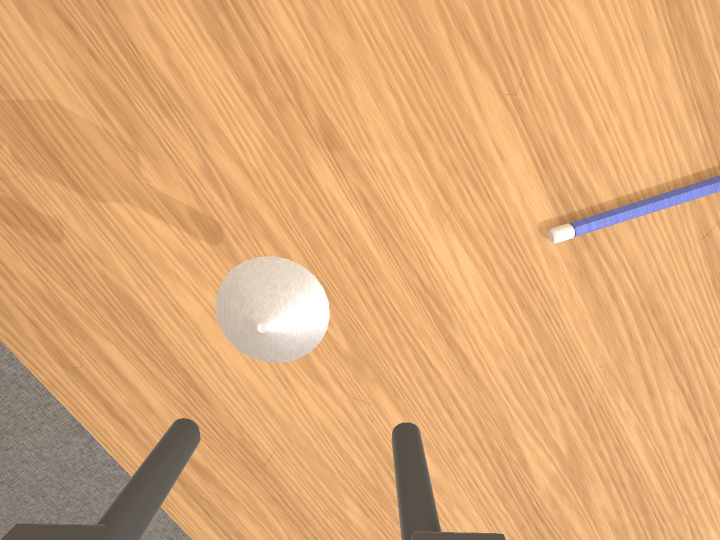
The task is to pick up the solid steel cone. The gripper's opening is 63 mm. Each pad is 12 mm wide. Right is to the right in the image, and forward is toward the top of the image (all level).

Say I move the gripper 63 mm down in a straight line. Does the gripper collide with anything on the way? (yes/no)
no
